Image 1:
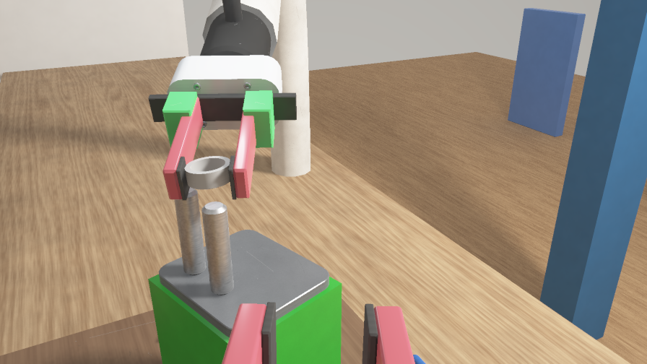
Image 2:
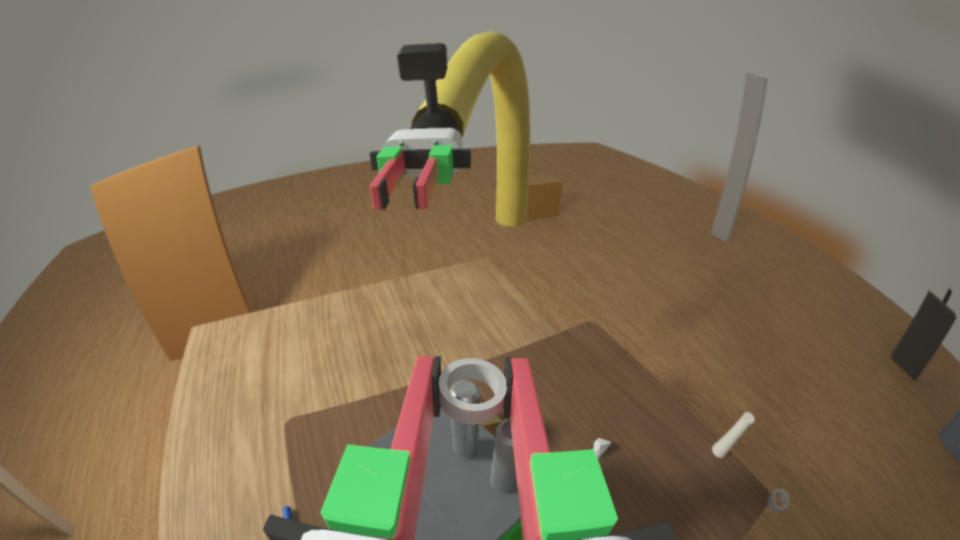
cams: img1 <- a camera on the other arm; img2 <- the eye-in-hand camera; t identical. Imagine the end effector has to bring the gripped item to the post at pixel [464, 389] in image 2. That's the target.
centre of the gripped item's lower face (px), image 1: (210, 180)
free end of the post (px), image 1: (214, 205)
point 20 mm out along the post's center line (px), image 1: (210, 173)
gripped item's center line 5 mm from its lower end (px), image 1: (209, 172)
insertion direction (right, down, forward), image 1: [0.00, 0.92, 0.40]
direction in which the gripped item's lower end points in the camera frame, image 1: [0.07, 0.91, 0.41]
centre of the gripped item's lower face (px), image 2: (471, 397)
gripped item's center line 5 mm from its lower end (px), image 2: (472, 390)
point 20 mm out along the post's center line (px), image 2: (464, 359)
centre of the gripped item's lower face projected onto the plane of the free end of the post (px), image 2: (471, 411)
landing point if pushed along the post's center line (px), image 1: (212, 196)

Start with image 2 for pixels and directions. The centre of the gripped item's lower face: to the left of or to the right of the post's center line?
right

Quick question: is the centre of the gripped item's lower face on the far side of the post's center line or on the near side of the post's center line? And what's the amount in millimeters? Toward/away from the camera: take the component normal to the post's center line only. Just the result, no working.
13 mm to the near side

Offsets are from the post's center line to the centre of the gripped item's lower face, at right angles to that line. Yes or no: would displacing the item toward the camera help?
No

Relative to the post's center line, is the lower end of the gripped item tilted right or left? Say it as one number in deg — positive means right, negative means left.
-4
